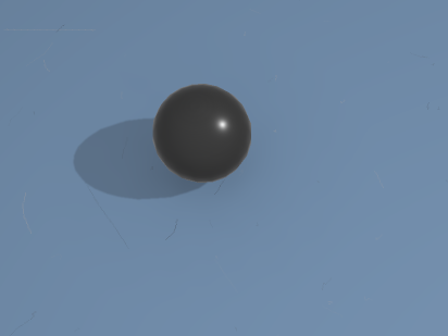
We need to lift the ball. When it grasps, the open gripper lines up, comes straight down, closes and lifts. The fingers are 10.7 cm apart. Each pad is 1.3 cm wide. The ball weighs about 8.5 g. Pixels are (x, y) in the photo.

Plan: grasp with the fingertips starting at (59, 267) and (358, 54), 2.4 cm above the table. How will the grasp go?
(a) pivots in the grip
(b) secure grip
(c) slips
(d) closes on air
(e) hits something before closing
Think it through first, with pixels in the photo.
Way in: clear.
The fingers overlap it by 0.4 cm from their tips.
They meet a corner or a slope.
That's too steep for friction to hold.
Answer: c
